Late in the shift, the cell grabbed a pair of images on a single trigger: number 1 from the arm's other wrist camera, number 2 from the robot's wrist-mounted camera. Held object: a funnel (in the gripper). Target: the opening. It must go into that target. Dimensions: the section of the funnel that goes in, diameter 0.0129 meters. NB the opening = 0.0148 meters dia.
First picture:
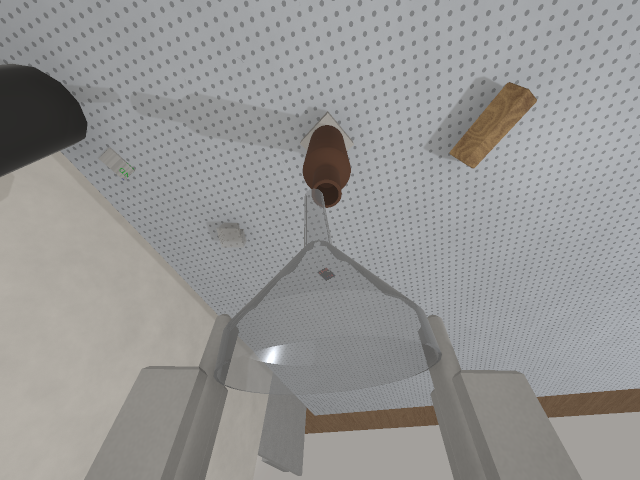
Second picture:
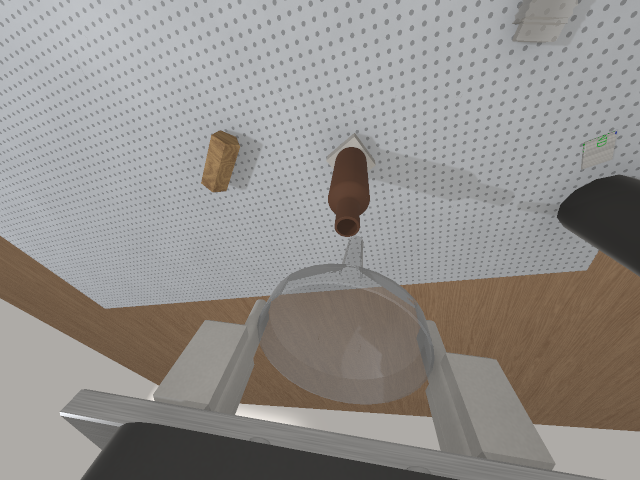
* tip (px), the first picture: [313, 196]
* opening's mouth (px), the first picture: [326, 194]
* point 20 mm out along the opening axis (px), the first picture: [326, 210]
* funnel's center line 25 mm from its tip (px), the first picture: [316, 227]
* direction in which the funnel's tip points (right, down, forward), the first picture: [-0.07, -0.74, 0.67]
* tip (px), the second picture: [355, 242]
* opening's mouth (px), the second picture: [347, 227]
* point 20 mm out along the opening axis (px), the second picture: [345, 245]
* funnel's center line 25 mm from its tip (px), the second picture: [352, 261]
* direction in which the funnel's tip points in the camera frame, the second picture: [0.21, -0.45, 0.87]
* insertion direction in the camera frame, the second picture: [0.13, -0.63, 0.76]
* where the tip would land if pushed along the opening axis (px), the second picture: [355, 232]
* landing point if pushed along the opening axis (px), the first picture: [314, 188]

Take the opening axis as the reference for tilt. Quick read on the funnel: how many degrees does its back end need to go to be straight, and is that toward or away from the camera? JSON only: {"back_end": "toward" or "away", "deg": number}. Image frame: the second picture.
{"back_end": "away", "deg": 12}

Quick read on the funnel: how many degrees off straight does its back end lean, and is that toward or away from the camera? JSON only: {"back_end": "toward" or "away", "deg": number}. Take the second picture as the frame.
{"back_end": "toward", "deg": 12}

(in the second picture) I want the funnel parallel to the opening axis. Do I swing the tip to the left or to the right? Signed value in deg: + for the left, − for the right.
4

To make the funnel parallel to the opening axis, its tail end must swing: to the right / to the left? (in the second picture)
right

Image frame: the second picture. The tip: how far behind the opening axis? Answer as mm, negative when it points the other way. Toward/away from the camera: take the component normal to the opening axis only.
5

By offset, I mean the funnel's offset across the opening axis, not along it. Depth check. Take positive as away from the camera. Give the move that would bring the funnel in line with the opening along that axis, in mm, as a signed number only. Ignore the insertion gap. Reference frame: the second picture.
-5

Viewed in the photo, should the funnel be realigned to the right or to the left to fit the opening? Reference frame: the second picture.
Left

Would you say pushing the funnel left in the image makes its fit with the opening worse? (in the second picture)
No

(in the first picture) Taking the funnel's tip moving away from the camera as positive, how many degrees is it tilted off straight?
-11°

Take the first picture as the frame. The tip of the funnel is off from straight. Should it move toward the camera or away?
away
